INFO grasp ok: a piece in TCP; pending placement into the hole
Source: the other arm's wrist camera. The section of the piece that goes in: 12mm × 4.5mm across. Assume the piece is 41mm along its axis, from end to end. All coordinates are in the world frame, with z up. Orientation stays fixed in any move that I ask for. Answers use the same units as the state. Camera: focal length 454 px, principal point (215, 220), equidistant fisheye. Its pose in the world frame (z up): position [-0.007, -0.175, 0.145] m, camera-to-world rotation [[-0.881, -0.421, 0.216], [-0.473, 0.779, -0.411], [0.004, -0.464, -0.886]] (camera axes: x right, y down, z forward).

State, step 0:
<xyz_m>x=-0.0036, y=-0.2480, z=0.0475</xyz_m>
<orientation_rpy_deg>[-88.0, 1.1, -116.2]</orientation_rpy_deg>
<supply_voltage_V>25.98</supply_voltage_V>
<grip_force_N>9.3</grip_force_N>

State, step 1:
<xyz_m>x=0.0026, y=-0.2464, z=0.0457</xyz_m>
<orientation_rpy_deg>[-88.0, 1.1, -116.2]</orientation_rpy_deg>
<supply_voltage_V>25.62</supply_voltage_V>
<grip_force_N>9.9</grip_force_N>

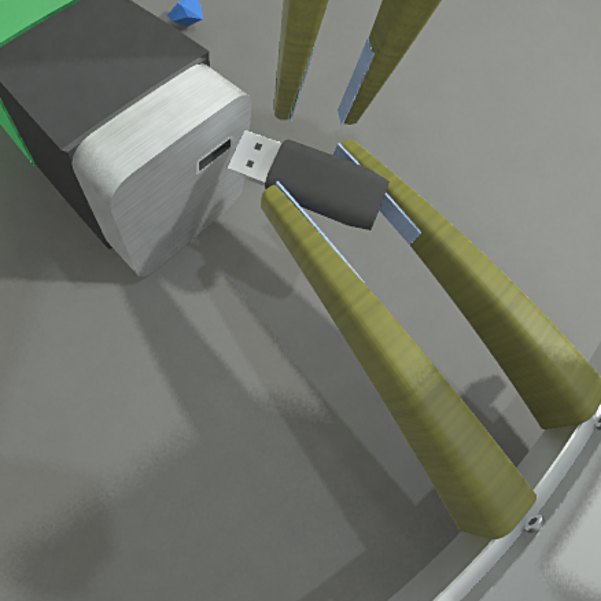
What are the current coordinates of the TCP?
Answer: x=0.0026, y=-0.2464, z=0.0457
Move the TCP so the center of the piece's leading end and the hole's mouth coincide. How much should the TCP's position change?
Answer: x=0.0057, y=0.0025, z=-0.0022
